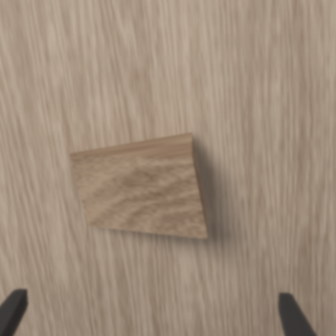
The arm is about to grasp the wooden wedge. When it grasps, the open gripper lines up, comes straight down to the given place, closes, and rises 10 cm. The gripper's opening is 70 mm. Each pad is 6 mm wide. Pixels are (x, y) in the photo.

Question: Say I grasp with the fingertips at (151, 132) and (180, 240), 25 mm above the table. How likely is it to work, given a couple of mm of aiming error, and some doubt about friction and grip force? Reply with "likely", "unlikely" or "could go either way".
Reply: likely
